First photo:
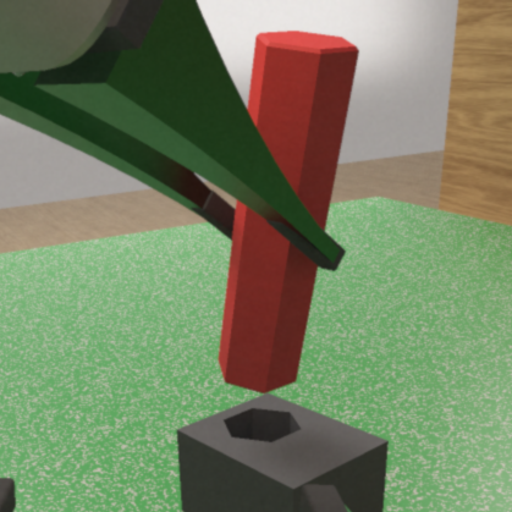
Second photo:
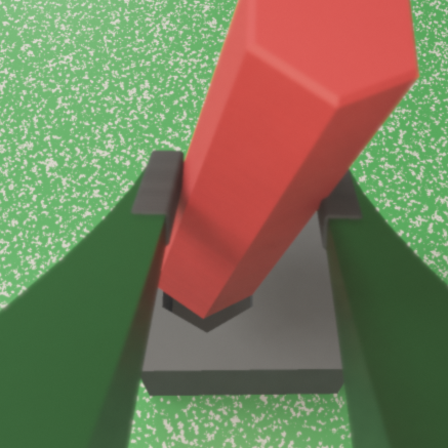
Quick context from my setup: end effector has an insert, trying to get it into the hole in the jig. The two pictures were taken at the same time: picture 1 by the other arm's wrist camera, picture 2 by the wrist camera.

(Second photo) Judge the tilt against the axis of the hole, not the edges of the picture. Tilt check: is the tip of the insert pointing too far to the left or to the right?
left

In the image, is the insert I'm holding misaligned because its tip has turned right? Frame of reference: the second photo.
No

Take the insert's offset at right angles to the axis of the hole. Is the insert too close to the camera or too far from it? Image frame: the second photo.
Too close

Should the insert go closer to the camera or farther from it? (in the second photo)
Farther

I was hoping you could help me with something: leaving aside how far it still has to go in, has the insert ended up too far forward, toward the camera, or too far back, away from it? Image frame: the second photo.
forward

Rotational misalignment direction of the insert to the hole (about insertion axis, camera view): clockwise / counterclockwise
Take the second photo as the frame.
clockwise

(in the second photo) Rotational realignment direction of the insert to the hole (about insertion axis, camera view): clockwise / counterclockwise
counterclockwise

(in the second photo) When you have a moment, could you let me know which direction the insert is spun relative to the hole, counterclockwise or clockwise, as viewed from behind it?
Clockwise

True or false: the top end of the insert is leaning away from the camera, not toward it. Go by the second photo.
False

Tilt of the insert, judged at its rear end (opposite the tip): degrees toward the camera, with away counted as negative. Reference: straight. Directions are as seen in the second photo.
2°

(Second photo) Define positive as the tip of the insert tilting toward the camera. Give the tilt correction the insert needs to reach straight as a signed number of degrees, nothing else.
2
